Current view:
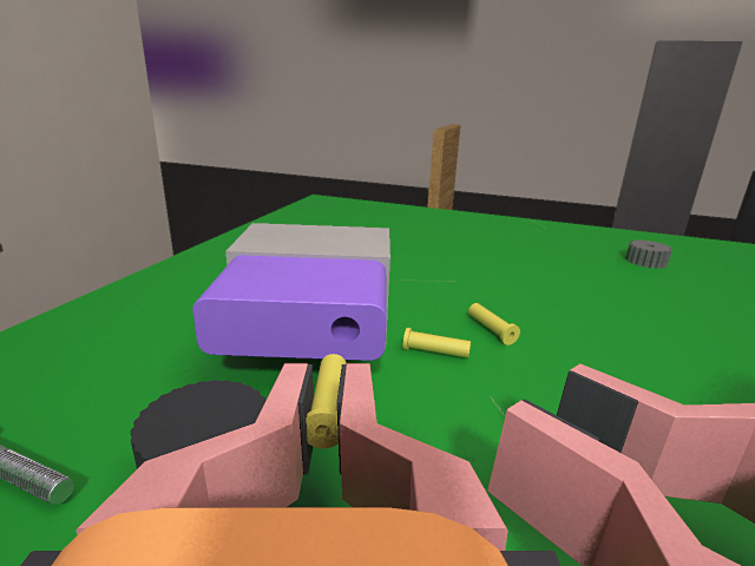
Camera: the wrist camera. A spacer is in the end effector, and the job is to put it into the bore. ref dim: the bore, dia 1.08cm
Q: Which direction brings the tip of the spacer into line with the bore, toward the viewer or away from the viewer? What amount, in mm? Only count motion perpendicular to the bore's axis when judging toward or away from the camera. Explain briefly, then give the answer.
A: Leading end at [333, 365], bore at [345, 329]
Gap along the axis ≈ 28.0 mm
Pushed straight in, it lands at [341, 323]
Its miss has a component of 5.3 px toward the viewer
Scale that way ≈ 2.37 px/mm
Offset = 5.3 / 2.37 = 2.2 mm
Answer: 2.2 mm away
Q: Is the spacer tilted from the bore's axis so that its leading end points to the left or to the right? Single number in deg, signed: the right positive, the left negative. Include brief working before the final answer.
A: Leading end at [333, 365]
30 mm back along its center line: [323, 427]
If it were straight, that would be at [322, 430]
The difference has a component of 0.9 px to the right
At about 3.92 px/mm, that's 0.9 / 3.92 = 0.2 mm
Its tail end leans asin(0.2 / 30) = 0° that way
Answer: 0
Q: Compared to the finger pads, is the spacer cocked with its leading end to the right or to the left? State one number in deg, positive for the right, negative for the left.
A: 0
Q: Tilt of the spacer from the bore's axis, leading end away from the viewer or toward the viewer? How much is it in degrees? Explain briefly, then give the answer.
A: Leading end at [333, 365]
30 mm back along its center line: [323, 427]
If it were straight, that would be at [322, 430]
The difference has a component of 2.8 px toward the viewer
At about 3.1 px/mm, that's 2.8 / 3.1 = 0.9 mm
Its tail end leans asin(0.9 / 30) = 2° that way, so its leading end points away from the viewer
Answer: 2 degrees away
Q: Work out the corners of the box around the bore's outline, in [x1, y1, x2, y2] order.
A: [331, 316, 359, 342]
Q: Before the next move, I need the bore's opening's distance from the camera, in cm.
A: 17.5 cm
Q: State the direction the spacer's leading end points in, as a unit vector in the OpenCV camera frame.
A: [0.00, -0.36, 0.93]
